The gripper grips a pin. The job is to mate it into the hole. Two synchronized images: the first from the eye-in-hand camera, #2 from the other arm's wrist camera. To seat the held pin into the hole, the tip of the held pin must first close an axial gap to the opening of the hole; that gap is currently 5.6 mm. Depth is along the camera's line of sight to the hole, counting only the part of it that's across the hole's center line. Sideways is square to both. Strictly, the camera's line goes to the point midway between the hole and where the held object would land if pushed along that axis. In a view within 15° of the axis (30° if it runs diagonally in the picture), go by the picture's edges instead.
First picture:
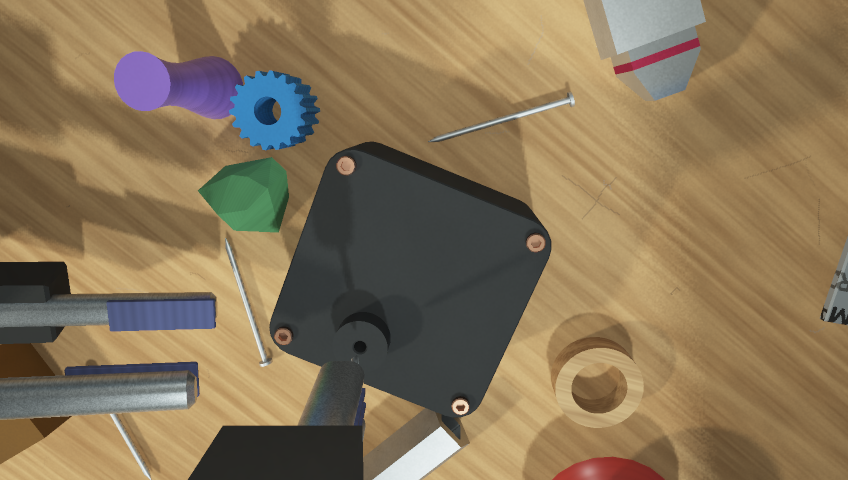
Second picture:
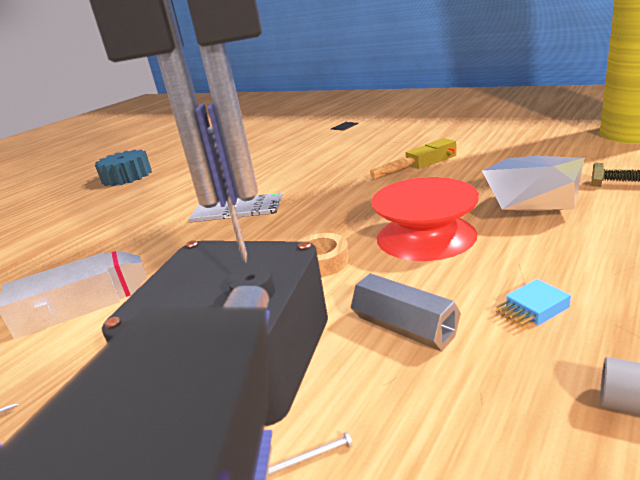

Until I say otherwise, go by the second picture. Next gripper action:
Swing the pin's rear end 3.2° closer to the camera, pivoting on its tip. Then push it straight in.
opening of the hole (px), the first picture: (359, 347)
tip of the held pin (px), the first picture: (356, 355)
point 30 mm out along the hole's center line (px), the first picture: (338, 399)
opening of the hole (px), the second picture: (249, 276)
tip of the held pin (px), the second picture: (246, 263)
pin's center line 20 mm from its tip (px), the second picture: (232, 210)
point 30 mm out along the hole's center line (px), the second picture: (229, 199)
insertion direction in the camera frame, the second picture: [0.15, 0.87, 0.46]
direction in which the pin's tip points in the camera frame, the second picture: [0.16, 0.90, 0.41]
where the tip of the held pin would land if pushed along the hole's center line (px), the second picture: (249, 276)
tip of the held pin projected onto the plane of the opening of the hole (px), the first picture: (359, 347)
